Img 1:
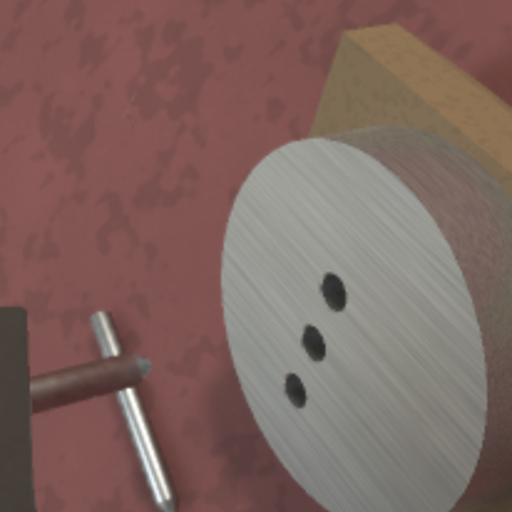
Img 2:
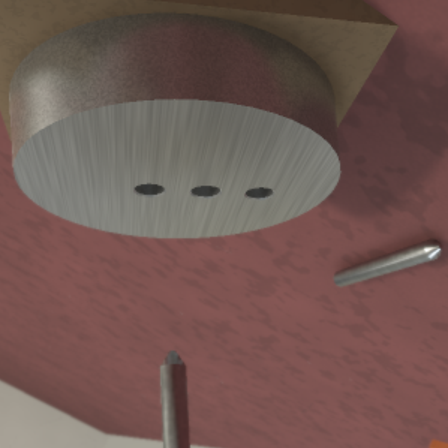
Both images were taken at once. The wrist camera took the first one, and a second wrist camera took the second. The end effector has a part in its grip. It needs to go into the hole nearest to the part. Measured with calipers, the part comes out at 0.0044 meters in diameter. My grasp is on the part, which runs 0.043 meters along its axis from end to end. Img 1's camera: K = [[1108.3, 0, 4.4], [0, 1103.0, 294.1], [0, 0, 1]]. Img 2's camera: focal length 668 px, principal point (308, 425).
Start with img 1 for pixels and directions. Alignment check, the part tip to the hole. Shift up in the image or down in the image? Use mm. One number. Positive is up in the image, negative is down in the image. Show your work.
Leading end at (149, 364), hole at (332, 293)
Gap along the axis ≈ 28.7 mm
Pushed straight in, it lands at (340, 315)
Its miss has a component of 24.0 px down in the image
Scale that way ≈ 7.57 px/mm
Offset = 24.0 / 7.57 = 3.2 mm
Answer: 3.2
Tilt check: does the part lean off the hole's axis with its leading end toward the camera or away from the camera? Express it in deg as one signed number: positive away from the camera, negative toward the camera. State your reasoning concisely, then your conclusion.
If it were straight, the part would be seen about 64° from end-on
It's seen about 62° from end-on
Its tail end leans 64 - 62 = 2° toward the camera, so its leading end points away from the camera
Answer: 2
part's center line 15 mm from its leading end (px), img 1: (40, 393)
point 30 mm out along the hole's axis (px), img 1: (133, 342)
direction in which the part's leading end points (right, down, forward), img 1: [0.91, -0.20, 0.37]
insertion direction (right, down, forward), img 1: [0.92, -0.20, 0.34]
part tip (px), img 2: (172, 351)
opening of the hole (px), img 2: (149, 190)
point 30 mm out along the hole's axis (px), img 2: (161, 361)
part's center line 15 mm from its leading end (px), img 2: (176, 440)
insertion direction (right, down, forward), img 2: [-0.08, -1.00, 0.05]
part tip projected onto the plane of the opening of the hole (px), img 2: (161, 184)
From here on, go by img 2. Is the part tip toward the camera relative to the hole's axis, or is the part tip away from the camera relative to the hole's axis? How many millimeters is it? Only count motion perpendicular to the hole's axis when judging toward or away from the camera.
toward, 2.5 mm
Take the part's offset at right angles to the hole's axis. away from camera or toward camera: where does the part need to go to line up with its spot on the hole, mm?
away from camera, 2.5 mm
